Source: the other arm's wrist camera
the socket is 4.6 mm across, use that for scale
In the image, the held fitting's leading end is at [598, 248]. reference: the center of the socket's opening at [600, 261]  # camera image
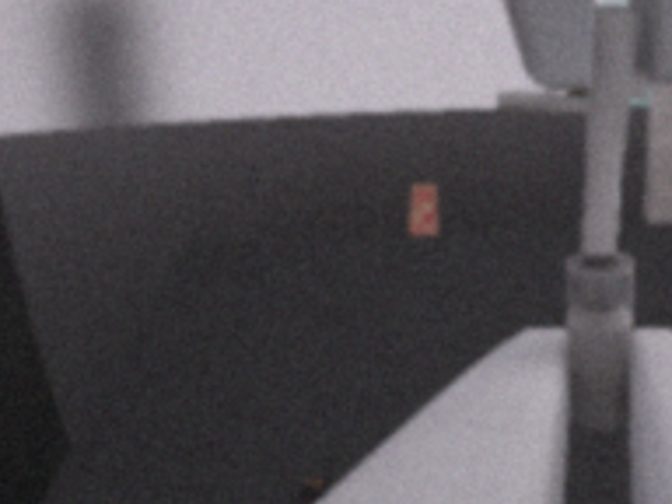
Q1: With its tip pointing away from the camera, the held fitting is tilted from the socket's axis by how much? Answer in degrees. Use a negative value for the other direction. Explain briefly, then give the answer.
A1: Tip at [598, 248]
20 mm back along its center line: [608, 90]
If it were straight, that would be at [599, 92]
The difference has a component of 1.8 px farther from the camera
At about 1.99 px/mm, that's 1.8 / 1.99 = 0.9 mm
Its tail end leans asin(0.9 / 20) = 3° that way, so its tip points closer to the camera
Final answer: -3
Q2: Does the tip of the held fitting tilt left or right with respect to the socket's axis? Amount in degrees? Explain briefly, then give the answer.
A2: Tip at [598, 248]
20 mm back along its center line: [608, 90]
If it were straight, that would be at [599, 92]
The difference has a component of 9.2 px right
At about 8.53 px/mm, that's 9.2 / 8.53 = 1.1 mm
Its tail end leans asin(1.1 / 20) = 3° that way, so its tip points left
Final answer: 3 degrees left
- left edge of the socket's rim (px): [581, 261]
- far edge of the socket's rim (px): [600, 253]
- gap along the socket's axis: 1.3 mm
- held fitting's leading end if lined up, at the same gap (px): [600, 252]
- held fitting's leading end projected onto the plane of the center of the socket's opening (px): [598, 257]
